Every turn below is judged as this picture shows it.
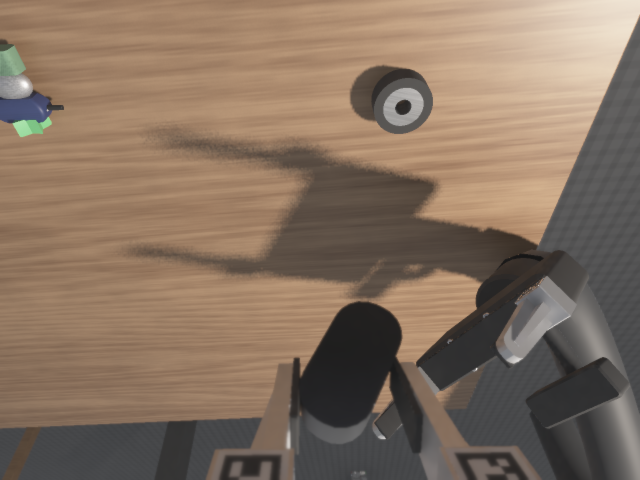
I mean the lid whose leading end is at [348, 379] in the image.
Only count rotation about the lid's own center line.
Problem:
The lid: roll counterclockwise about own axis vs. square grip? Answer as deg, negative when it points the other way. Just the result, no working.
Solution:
-29.5
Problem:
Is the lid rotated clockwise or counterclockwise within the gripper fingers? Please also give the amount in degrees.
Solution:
29.5° clockwise
